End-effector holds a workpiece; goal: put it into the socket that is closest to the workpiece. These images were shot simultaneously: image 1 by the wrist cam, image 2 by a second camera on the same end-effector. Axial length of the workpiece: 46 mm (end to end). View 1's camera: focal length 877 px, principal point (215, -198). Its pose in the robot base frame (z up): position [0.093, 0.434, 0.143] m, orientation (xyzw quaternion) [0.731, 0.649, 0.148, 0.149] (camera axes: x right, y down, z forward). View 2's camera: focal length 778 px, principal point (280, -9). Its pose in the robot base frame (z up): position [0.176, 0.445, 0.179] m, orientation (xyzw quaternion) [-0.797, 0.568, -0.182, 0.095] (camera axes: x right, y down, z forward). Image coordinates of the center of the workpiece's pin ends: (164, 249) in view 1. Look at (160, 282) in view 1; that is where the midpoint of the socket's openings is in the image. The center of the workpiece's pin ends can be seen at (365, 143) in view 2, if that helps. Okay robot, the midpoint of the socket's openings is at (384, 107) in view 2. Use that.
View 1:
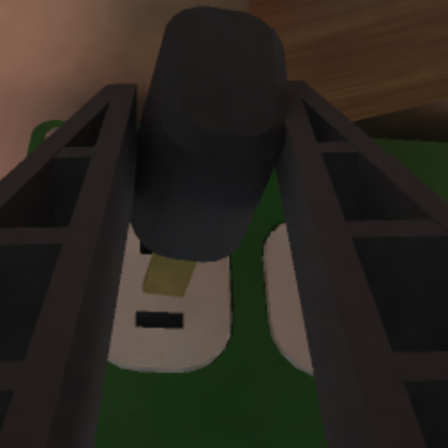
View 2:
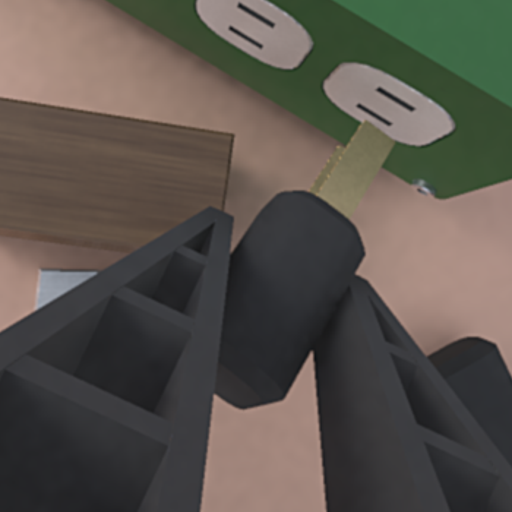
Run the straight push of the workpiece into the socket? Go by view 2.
Not yet. Tilt the workpiece's back end 4° right and 12° to the far side, pivoting on its tip. Then guide it straight in.

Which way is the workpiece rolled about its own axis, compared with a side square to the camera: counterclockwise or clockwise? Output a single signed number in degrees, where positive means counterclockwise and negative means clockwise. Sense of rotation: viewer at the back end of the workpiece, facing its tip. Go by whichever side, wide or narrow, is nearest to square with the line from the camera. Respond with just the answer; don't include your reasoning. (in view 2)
-8

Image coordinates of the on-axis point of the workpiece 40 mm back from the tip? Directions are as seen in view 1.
(218, 95)

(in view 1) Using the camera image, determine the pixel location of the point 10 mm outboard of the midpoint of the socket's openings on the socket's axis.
(165, 238)

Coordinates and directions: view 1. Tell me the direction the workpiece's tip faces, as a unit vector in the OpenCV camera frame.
[-0.21, 0.79, 0.57]

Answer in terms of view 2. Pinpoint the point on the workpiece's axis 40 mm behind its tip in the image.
(240, 344)

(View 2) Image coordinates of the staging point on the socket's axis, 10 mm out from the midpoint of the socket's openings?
(360, 155)

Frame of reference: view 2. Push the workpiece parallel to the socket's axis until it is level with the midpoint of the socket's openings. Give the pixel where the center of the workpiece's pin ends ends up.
(384, 107)

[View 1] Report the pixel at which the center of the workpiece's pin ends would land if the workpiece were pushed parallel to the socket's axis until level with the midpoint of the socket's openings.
(161, 282)
